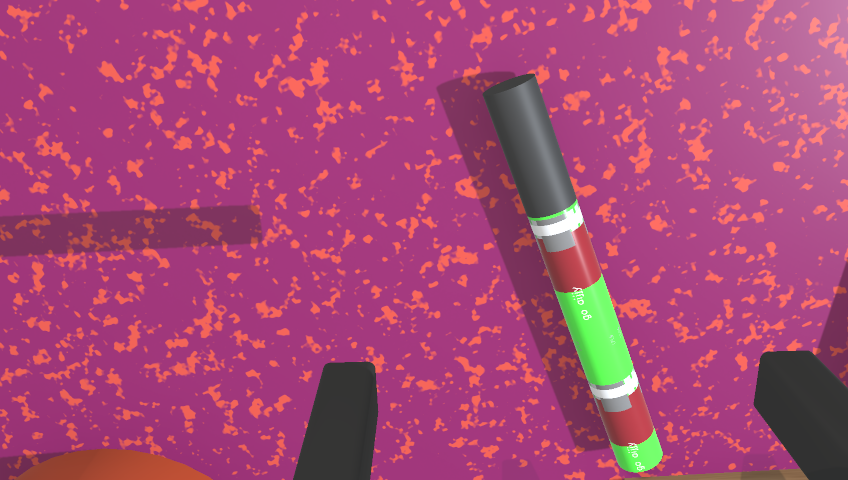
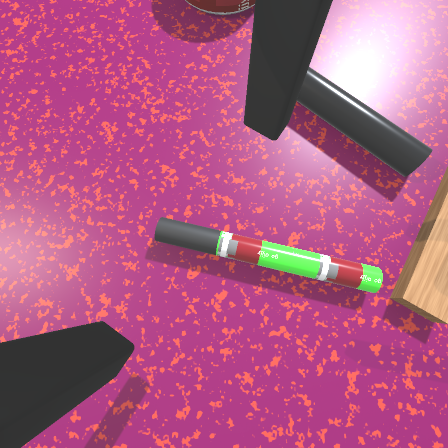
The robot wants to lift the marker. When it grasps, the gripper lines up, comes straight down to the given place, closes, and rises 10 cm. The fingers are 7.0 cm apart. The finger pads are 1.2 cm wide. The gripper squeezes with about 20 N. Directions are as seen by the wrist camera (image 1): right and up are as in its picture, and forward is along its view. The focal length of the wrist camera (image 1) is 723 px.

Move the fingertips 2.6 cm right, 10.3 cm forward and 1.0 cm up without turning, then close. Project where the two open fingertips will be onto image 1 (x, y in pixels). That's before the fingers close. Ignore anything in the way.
[476, 291] and [689, 286]

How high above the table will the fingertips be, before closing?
0.4 cm

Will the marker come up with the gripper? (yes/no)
yes

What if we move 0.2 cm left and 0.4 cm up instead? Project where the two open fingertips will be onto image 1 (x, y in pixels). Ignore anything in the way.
[366, 363] and [742, 353]

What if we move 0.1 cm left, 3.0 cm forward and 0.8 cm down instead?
[381, 393] and [689, 385]
